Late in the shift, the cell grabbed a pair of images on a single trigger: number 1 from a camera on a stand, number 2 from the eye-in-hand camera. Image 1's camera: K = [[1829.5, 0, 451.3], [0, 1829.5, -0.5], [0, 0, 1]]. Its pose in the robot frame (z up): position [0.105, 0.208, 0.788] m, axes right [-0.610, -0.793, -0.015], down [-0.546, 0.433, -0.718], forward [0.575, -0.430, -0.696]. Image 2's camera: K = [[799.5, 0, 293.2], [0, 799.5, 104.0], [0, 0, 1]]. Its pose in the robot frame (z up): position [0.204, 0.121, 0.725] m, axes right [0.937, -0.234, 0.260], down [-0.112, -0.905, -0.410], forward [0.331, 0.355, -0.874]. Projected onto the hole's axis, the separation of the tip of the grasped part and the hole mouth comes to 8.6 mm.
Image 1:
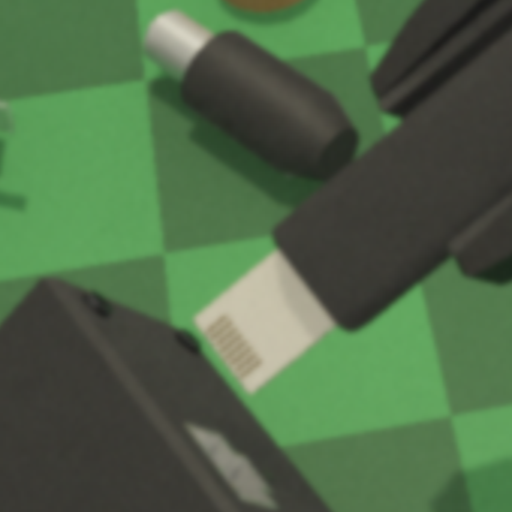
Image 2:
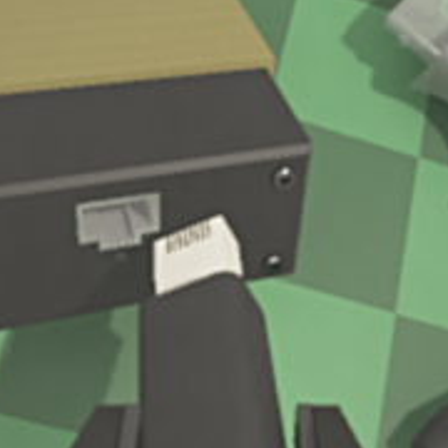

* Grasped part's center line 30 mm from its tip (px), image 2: [209, 397]

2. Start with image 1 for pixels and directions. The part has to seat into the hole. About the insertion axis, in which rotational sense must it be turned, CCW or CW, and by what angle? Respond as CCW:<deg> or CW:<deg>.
CW:26
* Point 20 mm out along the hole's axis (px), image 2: [142, 306]
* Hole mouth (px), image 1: [231, 466]

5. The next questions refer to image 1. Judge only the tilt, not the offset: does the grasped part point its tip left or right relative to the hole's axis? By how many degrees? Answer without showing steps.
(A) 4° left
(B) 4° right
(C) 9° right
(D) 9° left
D

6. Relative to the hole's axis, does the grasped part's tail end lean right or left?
Right
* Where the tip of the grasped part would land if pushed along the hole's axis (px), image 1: [182, 405]
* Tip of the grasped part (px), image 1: [228, 353]
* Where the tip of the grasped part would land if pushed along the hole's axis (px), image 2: [184, 207]
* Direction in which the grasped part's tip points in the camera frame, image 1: [-0.76, 0.64, 0.12]
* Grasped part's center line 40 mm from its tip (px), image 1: [472, 152]

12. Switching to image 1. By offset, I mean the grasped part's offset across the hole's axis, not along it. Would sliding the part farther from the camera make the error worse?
Yes

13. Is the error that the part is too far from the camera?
Yes

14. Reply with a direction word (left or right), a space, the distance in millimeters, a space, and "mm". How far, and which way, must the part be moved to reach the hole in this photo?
right 9 mm

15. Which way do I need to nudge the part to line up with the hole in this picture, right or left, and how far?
Right, 9 mm
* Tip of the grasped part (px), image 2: [196, 241]
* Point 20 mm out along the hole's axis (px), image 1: [339, 343]
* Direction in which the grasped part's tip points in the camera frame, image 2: [-0.16, -0.56, 0.82]
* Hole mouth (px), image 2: [119, 218]

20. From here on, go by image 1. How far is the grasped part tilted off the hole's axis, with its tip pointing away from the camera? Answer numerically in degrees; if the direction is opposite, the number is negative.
6
